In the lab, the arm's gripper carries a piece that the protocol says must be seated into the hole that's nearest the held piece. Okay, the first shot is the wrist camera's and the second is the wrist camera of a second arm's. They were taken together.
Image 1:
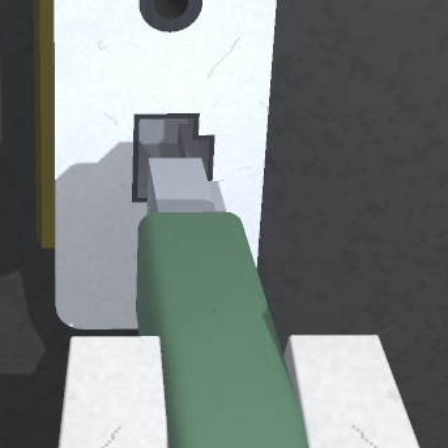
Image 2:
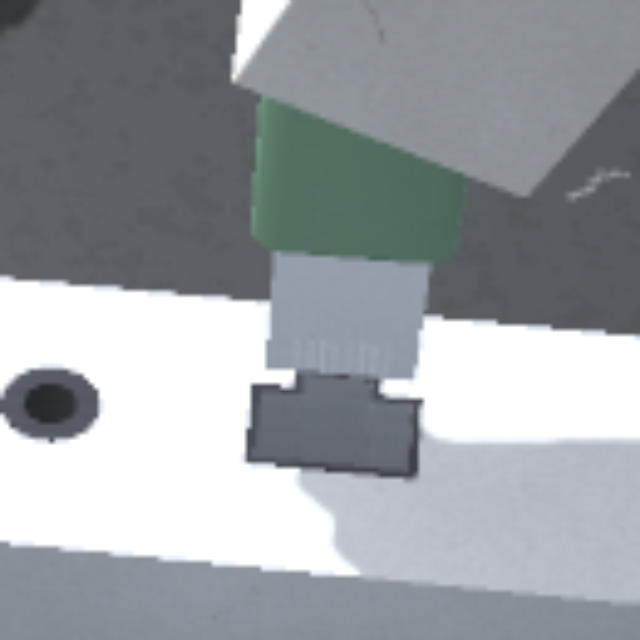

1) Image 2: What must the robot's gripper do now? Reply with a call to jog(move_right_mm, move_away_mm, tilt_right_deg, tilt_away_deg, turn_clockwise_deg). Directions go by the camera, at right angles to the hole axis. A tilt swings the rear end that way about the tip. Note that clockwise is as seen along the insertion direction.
jog(0.1, 0.0, 1, 0, 0)
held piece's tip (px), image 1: (173, 197)
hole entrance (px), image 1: (165, 158)
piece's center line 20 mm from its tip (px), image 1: (193, 293)
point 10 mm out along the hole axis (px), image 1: (173, 198)
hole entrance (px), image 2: (333, 430)
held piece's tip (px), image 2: (342, 345)
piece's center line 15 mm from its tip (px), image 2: (357, 206)
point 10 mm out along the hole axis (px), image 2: (343, 344)
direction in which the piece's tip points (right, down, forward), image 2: [0.02, 0.61, 0.79]
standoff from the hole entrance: 9.8 mm
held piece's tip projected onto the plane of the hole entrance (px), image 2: (332, 430)
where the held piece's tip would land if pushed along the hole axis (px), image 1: (165, 158)
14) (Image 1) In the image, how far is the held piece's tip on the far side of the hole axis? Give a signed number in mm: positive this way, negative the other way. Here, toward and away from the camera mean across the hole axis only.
-0.1
